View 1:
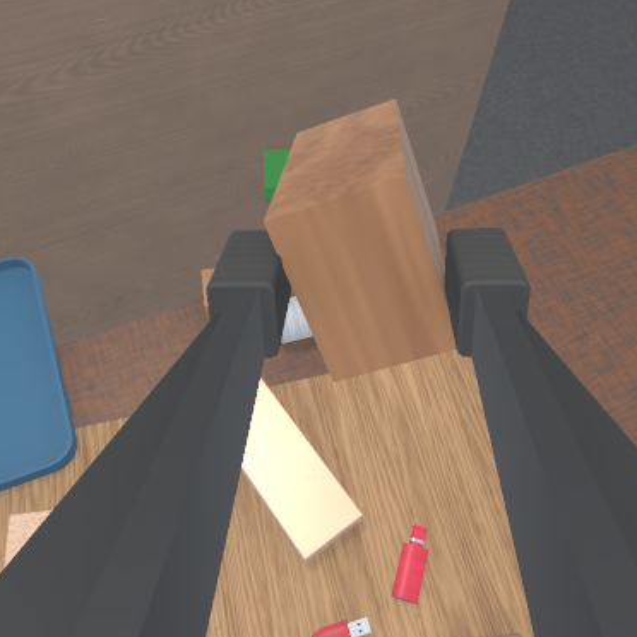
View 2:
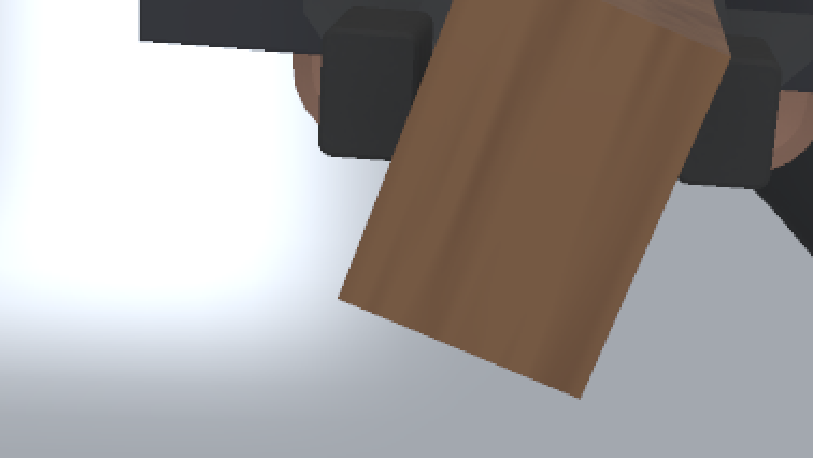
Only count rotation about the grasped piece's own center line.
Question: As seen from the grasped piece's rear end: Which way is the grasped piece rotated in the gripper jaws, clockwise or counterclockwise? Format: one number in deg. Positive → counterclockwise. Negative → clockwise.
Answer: 18

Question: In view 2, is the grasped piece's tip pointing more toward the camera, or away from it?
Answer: Toward

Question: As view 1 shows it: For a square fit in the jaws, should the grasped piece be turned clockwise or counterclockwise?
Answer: Clockwise
